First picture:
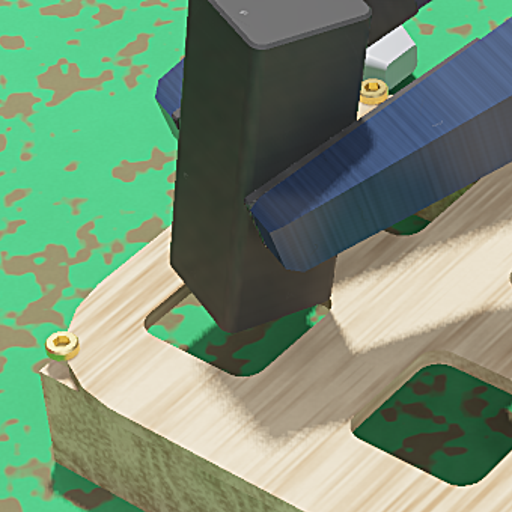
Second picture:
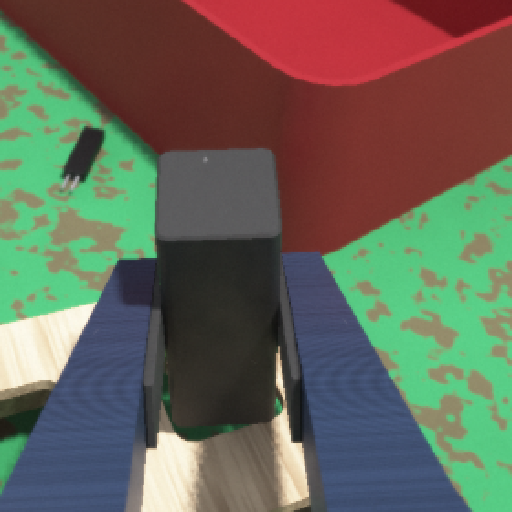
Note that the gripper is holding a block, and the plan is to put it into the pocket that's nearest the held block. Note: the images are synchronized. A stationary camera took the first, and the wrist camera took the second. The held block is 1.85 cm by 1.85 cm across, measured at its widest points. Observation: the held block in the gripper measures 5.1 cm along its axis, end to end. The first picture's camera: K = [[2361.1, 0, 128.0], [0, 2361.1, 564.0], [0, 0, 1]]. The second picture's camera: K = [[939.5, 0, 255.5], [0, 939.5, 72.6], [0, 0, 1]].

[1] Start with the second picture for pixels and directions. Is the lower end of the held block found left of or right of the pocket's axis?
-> Right
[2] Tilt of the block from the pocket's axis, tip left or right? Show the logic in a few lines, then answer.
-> Tip at (222, 380)
50 mm back along its center line: (217, 192)
If it were straight, that would be at (250, 169)
The difference has a component of 29.6 px left
At about 6.5 px/mm, that's 29.6 / 6.5 = 4.6 mm
Its upper end leans asin(4.6 / 50) = 5° that way, so its tip points right
Answer: Right
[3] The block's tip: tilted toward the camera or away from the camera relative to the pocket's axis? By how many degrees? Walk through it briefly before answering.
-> If it were straight, the block would be seen about 39° from end-on
It's seen about 33° from end-on
Its upper end leans 39 - 33 = 6° toward the camera, so its tip points away from the camera
Answer: 6° away
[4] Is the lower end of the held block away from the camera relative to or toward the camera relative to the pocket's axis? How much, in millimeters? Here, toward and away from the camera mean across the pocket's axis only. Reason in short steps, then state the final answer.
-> The second picture: tip at (222, 380), pocket at (215, 382)
The first picture: tip at (249, 280), pocket at (237, 313)
Let g be the gap along the axis, d the offset away from the second picture's camera, and s the offset to the right in the second picture
s ≈ 1.4 mm
In the second picture it looks 0.5 mm out along the axis: 0.63 g + 0.78 d = 0.5
In the first picture it looks 4.7 mm out along the axis: 0.76 g - 0.22 d + 0.61 s = 4.7
Solving: g = 4.3 mm, d = -2.8 mm
Answer: 2.8 mm toward
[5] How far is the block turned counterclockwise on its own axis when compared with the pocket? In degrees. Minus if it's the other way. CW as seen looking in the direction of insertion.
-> -20
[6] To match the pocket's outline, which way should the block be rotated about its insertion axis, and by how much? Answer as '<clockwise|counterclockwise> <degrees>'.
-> counterclockwise 20
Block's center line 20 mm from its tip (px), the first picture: (261, 174)
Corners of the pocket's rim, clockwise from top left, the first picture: (133, 326), (227, 247), (342, 300), (248, 383)
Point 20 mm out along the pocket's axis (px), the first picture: (228, 206)
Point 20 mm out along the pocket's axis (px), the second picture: (224, 308)
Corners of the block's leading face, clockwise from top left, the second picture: (175, 341), (267, 338), (273, 422), (174, 426)
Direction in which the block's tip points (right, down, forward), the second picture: [-0.01, 0.77, 0.63]
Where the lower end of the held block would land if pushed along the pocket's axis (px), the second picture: (220, 395)
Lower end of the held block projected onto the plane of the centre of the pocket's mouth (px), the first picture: (251, 302)
